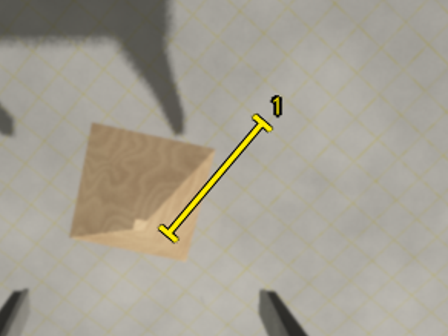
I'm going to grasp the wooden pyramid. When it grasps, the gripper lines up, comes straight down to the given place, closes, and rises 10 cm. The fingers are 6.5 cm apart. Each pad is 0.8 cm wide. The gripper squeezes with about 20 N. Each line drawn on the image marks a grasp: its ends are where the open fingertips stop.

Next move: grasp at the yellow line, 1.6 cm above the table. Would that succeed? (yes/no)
no
